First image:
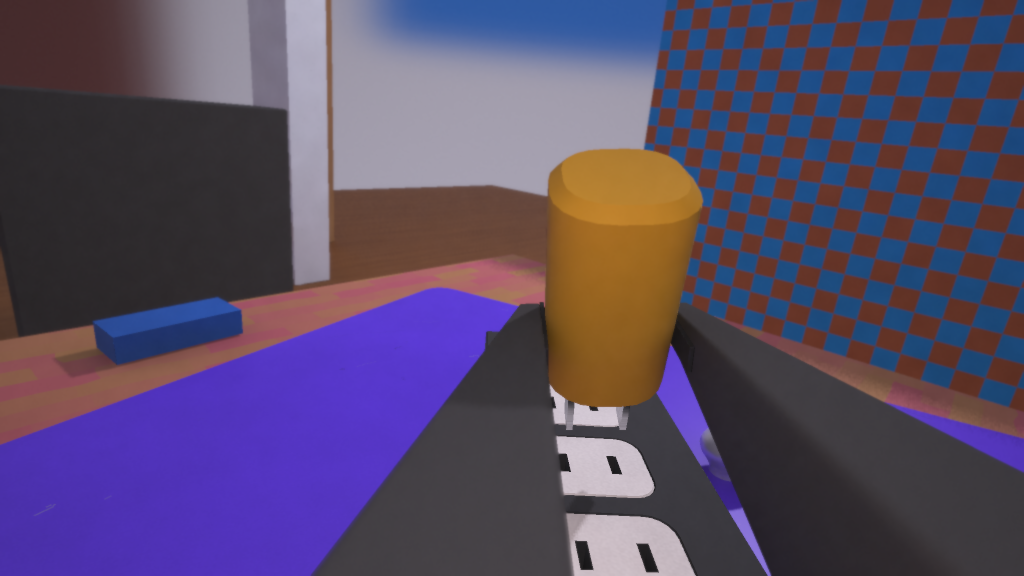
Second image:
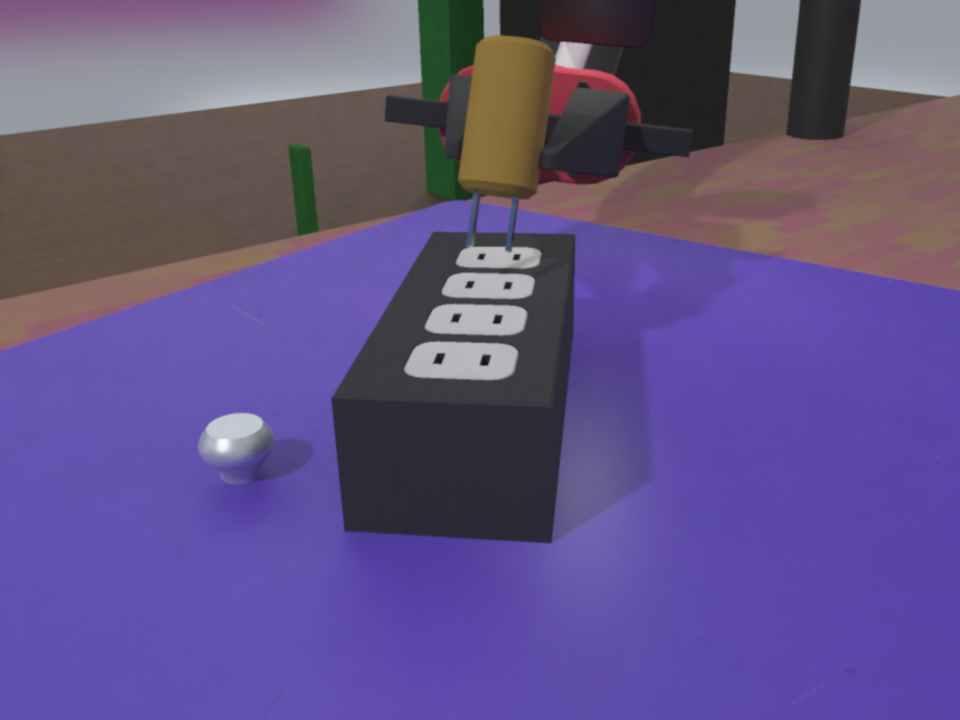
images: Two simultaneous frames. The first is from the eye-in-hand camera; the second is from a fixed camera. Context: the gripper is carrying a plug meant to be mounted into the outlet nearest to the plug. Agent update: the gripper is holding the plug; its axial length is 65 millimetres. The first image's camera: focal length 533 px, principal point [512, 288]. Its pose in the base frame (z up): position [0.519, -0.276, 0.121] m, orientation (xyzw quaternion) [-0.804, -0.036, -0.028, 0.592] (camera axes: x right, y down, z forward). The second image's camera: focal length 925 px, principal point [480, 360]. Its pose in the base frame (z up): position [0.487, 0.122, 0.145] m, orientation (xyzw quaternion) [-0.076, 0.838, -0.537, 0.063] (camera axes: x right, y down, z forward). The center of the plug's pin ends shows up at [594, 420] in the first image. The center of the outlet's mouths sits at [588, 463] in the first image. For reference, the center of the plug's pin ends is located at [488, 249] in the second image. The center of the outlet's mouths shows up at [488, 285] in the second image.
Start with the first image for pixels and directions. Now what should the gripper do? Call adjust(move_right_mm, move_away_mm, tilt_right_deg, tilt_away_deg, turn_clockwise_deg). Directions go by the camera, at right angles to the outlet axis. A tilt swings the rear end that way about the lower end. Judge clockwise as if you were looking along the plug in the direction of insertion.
adjust(0.3, -0.1, 1, 22, -2)
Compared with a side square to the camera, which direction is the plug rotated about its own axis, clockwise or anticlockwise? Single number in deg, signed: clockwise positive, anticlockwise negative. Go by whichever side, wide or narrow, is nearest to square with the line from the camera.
-12
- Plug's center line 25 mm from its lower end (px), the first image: [603, 346]
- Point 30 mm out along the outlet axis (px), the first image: [605, 353]
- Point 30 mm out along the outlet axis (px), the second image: [487, 195]
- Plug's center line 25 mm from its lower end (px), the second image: [499, 172]
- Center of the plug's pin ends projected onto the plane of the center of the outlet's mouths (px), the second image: [489, 285]
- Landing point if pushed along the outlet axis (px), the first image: [587, 463]
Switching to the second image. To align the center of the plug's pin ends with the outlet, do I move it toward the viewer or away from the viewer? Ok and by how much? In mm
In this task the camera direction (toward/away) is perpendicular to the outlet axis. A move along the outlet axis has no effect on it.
Away, 0.2 mm
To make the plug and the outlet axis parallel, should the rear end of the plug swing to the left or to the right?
Left
